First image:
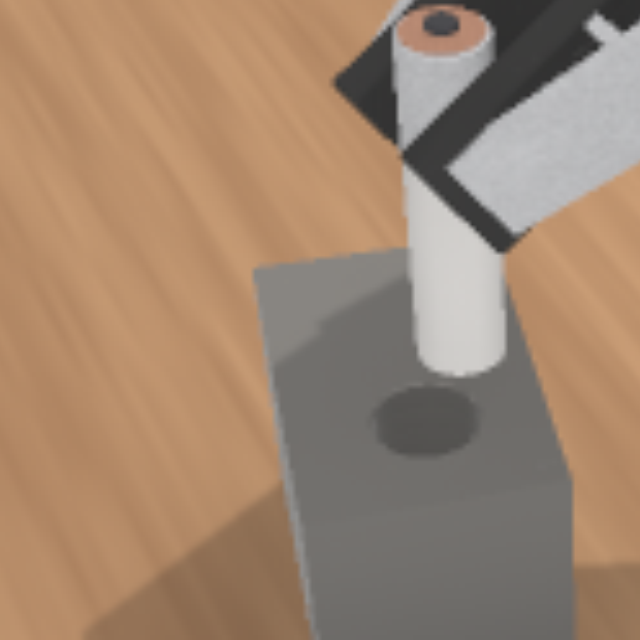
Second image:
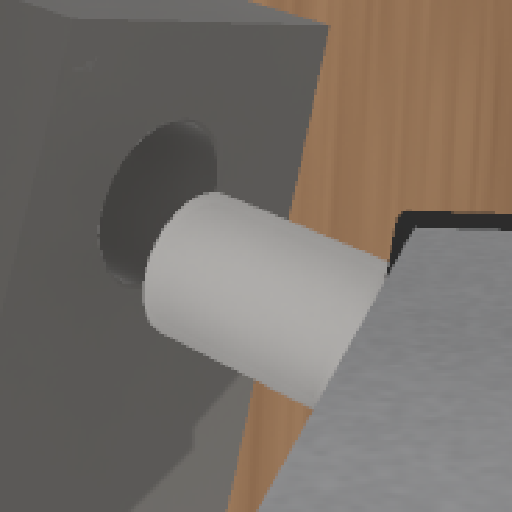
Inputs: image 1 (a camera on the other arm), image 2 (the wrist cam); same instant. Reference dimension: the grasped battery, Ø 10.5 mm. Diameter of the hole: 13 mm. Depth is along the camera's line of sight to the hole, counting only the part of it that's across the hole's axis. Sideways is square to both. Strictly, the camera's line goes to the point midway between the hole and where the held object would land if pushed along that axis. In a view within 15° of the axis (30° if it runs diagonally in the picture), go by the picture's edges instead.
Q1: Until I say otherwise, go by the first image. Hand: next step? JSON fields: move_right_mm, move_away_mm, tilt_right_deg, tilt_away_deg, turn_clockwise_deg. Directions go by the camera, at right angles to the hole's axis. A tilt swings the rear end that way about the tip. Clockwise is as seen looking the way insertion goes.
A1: {"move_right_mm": -4.8, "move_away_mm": -2.1, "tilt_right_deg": 0, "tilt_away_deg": 0, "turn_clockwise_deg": 0}
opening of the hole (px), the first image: (426, 418)
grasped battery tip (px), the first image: (461, 349)
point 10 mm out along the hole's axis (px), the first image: (421, 355)
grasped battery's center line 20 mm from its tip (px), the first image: (453, 213)
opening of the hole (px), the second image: (163, 203)
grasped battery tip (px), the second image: (191, 261)
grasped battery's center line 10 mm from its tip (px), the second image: (287, 304)
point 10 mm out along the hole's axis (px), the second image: (250, 240)
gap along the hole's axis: 8.8 mm
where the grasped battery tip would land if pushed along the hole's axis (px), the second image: (114, 226)
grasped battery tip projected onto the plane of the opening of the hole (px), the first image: (465, 404)
